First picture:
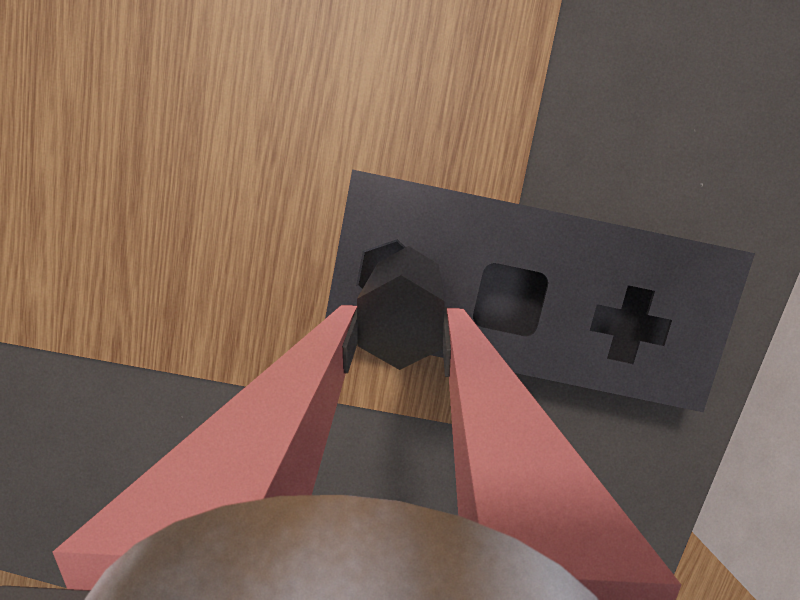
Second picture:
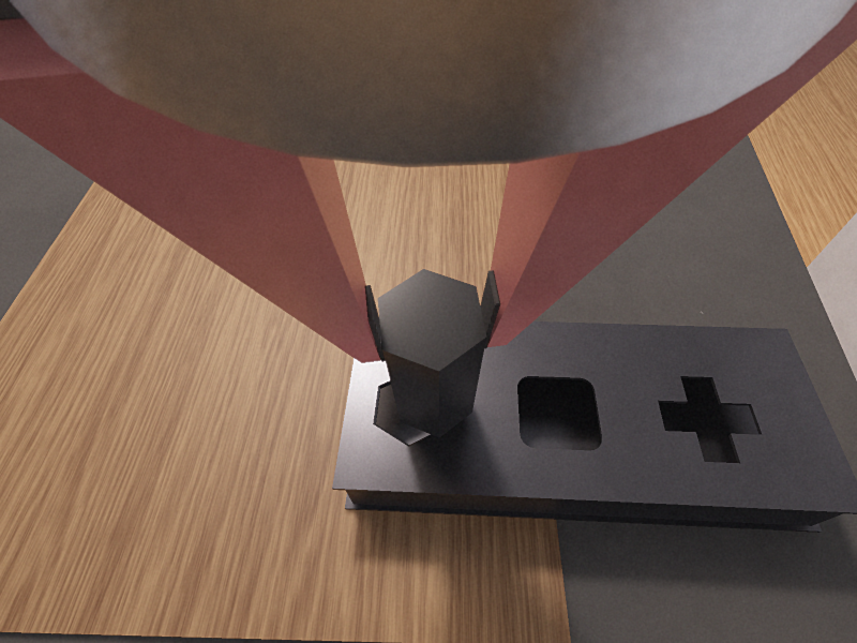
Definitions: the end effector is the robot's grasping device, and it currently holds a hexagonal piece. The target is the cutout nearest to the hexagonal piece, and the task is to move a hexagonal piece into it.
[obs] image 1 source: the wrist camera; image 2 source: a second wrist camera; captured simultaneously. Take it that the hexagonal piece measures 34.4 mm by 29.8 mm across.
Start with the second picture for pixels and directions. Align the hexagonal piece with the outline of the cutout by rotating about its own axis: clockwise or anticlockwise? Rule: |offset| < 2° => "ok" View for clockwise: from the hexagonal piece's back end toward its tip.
clockwise
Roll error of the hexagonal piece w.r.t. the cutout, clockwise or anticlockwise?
anticlockwise
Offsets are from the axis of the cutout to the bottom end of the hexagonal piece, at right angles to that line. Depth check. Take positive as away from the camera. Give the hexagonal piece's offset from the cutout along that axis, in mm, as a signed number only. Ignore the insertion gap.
-1.5
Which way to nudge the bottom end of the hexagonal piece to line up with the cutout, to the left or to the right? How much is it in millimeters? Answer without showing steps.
left, 9.5 mm
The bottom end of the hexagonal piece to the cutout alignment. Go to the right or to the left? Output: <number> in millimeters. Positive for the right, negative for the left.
-9.5
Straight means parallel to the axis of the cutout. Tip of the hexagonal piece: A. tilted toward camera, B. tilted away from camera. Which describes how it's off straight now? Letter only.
B
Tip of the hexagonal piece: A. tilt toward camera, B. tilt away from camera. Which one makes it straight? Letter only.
A
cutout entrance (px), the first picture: (390, 275)
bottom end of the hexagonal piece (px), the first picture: (407, 280)
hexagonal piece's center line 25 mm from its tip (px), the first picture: (405, 293)
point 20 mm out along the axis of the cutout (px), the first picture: (387, 278)
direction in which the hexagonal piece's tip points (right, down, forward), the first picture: [0.05, -0.27, 0.96]
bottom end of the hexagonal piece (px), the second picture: (433, 397)
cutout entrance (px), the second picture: (412, 405)
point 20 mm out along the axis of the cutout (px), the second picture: (409, 383)
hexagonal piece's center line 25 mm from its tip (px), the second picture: (432, 374)
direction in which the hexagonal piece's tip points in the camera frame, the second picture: [0.01, 0.46, 0.89]
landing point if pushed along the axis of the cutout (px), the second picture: (434, 407)
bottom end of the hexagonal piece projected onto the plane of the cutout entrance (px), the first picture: (408, 279)
